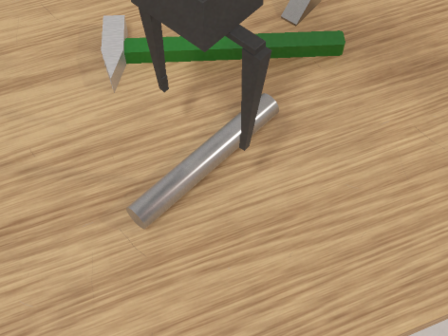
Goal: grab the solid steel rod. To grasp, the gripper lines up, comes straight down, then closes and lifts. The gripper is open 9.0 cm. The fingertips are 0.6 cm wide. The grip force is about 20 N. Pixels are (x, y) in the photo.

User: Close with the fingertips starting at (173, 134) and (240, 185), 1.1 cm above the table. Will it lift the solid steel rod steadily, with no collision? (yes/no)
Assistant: yes
